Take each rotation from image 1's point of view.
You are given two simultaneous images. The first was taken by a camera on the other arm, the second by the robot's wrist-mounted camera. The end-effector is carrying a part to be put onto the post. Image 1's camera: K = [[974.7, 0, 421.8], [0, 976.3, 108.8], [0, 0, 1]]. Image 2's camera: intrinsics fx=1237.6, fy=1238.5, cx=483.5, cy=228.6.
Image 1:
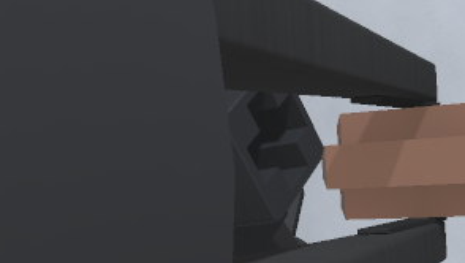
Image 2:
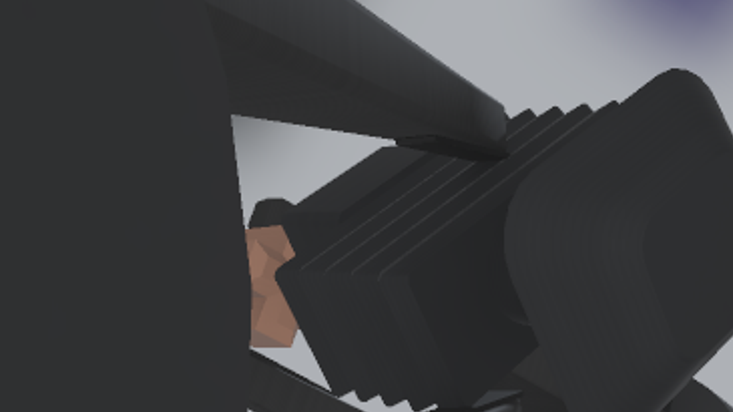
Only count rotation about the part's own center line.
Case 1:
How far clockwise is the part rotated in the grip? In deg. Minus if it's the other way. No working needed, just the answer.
29.5
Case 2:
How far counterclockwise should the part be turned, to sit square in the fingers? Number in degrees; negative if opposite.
29.5
